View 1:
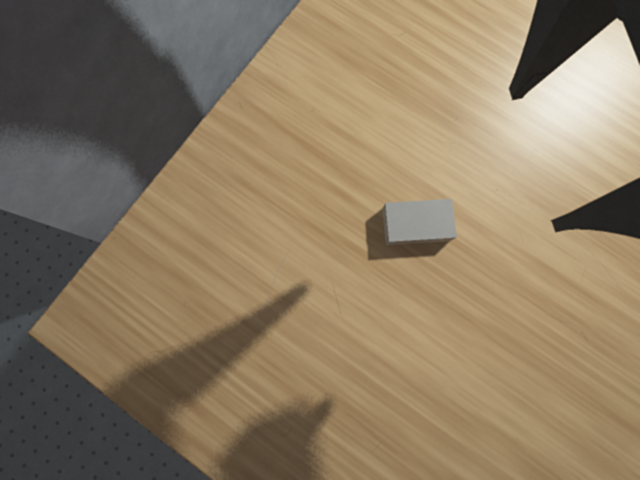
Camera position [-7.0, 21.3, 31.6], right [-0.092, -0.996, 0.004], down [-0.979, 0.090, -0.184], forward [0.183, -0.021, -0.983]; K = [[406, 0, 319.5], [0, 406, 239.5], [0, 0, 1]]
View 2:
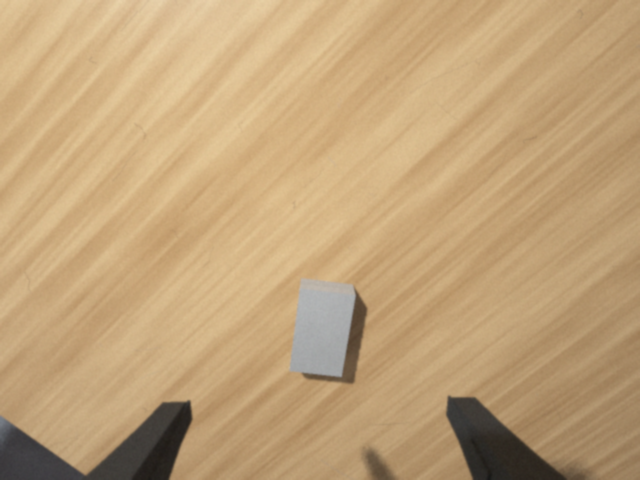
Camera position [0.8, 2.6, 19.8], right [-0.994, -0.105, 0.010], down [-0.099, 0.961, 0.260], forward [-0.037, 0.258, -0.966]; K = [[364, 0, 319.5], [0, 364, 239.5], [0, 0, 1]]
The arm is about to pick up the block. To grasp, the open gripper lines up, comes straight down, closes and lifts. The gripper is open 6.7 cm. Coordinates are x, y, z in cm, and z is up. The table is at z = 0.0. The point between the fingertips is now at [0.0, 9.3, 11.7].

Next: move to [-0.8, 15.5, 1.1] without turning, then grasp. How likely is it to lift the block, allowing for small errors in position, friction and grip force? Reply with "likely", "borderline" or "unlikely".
borderline

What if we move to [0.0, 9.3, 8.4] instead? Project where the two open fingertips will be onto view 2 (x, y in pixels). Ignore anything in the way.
[223, 342] and [414, 339]

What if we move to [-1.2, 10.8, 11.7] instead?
[236, 458] and [480, 453]
